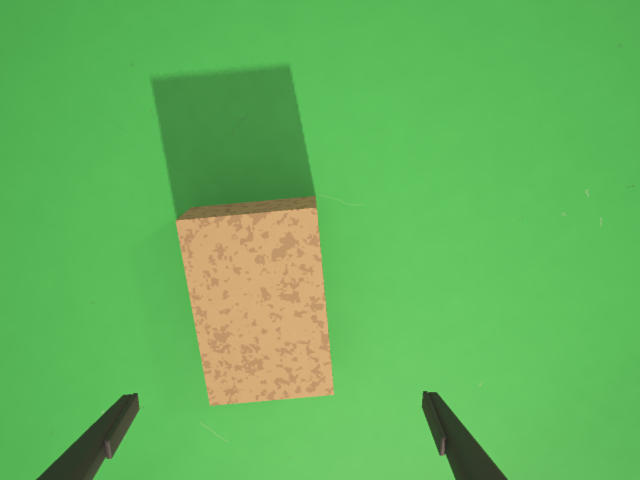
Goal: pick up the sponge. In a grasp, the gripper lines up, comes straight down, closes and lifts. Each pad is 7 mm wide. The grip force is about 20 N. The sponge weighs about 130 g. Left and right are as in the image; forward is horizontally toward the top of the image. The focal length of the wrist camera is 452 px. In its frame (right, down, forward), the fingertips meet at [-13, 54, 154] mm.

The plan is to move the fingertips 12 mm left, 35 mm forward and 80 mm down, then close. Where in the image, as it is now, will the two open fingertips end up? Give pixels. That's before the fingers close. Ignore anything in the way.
[165, 236] and [363, 236]

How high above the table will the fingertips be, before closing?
11 mm

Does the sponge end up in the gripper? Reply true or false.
true

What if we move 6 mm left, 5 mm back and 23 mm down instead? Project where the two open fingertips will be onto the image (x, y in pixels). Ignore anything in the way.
[147, 375] and [392, 373]

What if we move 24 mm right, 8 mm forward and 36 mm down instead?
[227, 328] and [460, 327]

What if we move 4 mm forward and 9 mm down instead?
[147, 374] and [416, 373]

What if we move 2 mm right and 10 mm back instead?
[149, 424] and [426, 422]
